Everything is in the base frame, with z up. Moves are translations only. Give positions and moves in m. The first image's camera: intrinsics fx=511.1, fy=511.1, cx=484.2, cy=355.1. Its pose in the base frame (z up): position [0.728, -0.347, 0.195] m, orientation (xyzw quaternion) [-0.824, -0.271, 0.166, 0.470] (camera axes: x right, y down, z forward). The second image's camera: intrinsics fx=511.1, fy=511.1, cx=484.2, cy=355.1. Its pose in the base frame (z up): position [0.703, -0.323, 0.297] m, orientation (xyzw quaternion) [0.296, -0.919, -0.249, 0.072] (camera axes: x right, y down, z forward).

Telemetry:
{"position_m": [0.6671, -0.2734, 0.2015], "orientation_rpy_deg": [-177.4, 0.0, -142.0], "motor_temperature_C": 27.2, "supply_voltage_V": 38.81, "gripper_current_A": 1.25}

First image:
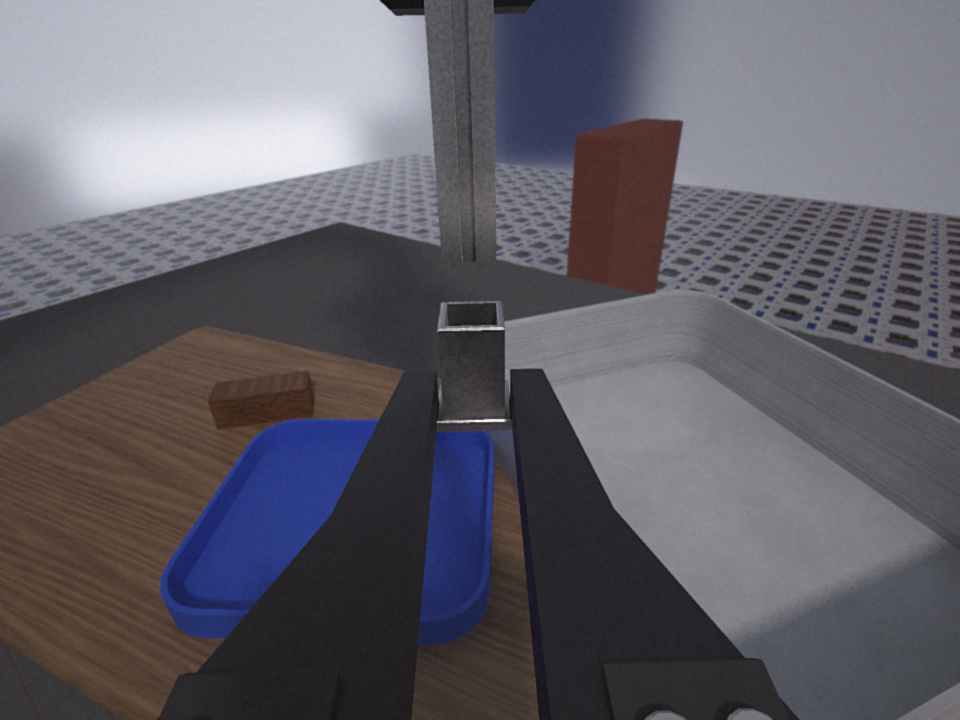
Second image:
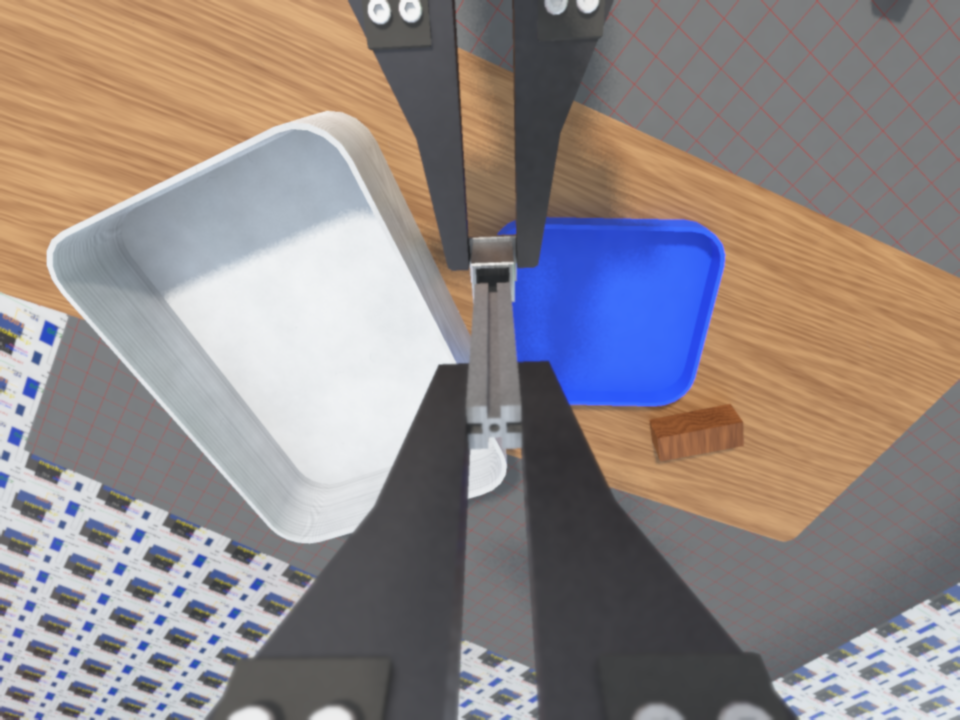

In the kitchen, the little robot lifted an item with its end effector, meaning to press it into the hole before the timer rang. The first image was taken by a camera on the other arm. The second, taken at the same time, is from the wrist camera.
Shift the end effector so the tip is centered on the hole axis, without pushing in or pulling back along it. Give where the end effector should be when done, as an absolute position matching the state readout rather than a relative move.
[0.6671, -0.2734, 0.2015]
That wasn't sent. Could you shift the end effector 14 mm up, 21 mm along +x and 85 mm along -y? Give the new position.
[0.6881, -0.3584, 0.2155]
